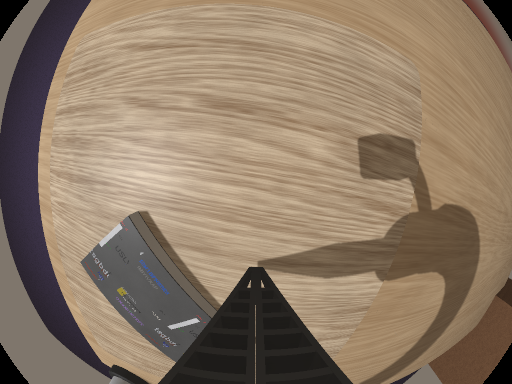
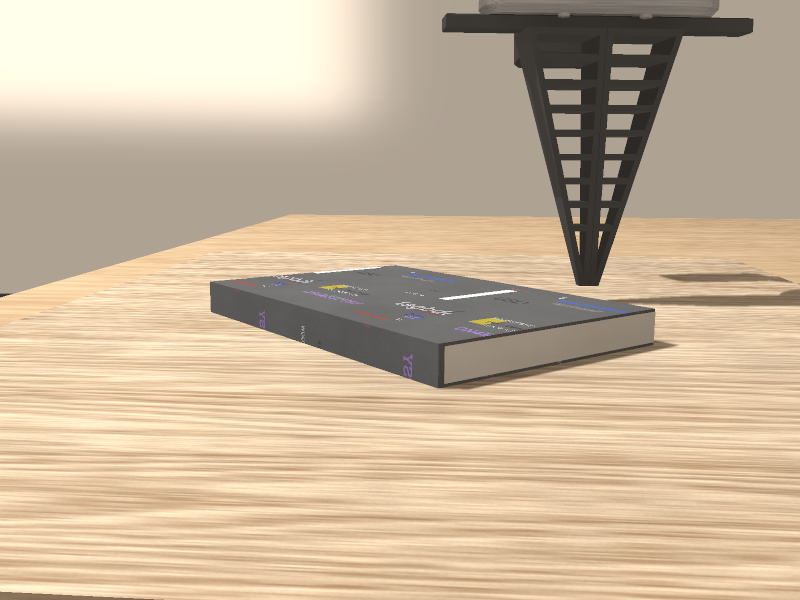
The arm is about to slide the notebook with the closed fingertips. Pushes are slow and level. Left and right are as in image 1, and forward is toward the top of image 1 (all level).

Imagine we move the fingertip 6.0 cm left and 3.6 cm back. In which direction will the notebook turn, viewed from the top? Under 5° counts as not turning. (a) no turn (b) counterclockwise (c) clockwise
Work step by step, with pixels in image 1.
The push goes from [256, 270] to [177, 303].
In image 1, it goes mostly left.
The center of mass is at [157, 310].
The push's line passes through the center of mass.
Pushing left, through the center of mass, slides it with almost no turn.
Answer: a

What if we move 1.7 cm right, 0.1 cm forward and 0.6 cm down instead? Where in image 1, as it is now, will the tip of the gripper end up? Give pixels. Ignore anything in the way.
[281, 264]
